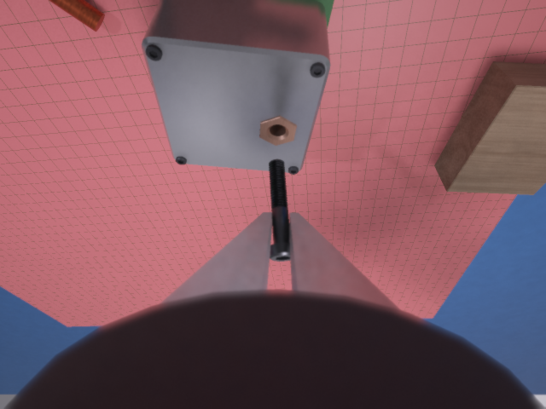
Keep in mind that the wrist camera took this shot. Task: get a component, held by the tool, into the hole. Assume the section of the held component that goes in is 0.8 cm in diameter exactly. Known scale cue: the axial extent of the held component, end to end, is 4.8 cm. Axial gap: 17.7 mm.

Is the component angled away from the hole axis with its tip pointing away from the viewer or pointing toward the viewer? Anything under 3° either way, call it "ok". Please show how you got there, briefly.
Tip at [276, 163]
30 mm back along its center line: [280, 219]
If it were straight, that would be at [274, 215]
The difference has a component of 3.7 px away from the viewer
At about 1.07 px/mm, that's 3.7 / 1.07 = 3.5 mm
Its rear end leans asin(3.5 / 30) = 7° that way, so its tip points toward the viewer
Answer: toward

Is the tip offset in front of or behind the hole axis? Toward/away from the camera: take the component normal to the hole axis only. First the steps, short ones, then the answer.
Tip at [276, 163], hole at [277, 132]
Gap along the axis ≈ 17.7 mm
Pushed straight in, it lands at [277, 136]
Its miss has a component of 4.0 px away from the viewer
Scale that way ≈ 1.36 px/mm
Offset = 4.0 / 1.36 = 2.9 mm
Answer: behind

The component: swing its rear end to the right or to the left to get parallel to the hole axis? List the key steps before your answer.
Tip at [276, 163]
30 mm back along its center line: [280, 219]
If it were straight, that would be at [274, 215]
The difference has a component of 6.3 px to the right
At about 2.22 px/mm, that's 6.3 / 2.22 = 2.8 mm
Its rear end leans asin(2.8 / 30) = 5° that way, so its tip points to the left
Answer: left
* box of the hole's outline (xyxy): [269, 126, 285, 138]
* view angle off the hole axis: 46°
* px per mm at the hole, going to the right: 1.9
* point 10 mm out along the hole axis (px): [277, 147]
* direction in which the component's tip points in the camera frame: [-0.06, -0.91, 0.41]
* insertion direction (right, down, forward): [0.04, -0.85, 0.52]
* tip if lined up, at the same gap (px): [276, 159]
